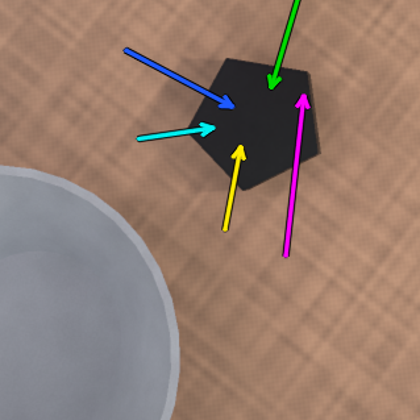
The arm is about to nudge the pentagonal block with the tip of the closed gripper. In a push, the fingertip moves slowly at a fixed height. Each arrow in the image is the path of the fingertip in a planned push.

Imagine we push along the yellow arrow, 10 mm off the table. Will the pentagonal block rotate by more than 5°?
No.
